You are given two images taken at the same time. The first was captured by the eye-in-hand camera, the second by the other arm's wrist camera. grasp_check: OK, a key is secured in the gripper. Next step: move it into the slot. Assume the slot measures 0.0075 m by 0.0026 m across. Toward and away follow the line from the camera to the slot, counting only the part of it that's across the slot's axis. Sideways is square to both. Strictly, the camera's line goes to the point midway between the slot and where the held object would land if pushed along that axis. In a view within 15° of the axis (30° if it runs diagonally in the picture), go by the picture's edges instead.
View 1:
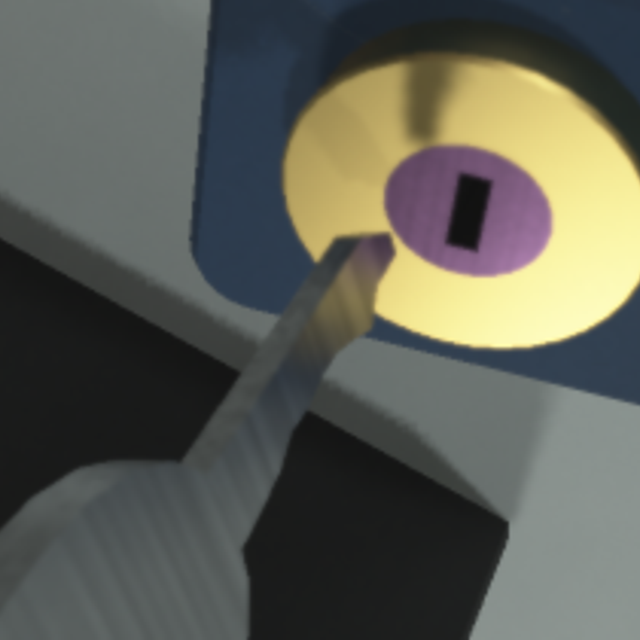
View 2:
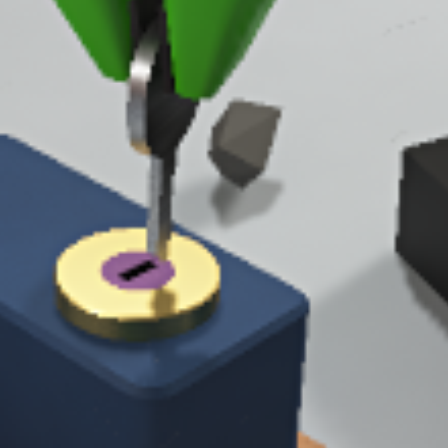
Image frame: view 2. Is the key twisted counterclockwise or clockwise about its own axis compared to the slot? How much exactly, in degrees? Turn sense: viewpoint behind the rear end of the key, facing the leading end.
counterclockwise, 20 degrees
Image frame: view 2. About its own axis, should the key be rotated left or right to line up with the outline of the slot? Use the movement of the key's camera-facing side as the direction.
left
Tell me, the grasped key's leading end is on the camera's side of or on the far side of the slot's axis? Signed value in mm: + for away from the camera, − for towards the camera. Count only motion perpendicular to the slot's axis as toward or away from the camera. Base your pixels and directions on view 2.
-3
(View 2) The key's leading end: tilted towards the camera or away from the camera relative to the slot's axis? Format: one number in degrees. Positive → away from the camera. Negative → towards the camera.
-1
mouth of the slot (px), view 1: (468, 212)
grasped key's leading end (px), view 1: (380, 242)
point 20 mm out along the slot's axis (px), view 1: (342, 437)
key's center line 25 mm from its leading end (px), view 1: (168, 577)
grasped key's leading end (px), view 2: (159, 259)
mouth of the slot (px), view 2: (137, 270)
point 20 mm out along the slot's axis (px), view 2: (138, 170)
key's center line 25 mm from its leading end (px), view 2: (166, 128)
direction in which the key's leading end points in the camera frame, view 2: [-0.11, 0.84, 0.54]
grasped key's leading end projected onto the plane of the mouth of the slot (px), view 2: (159, 280)
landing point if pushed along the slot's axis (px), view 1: (406, 201)
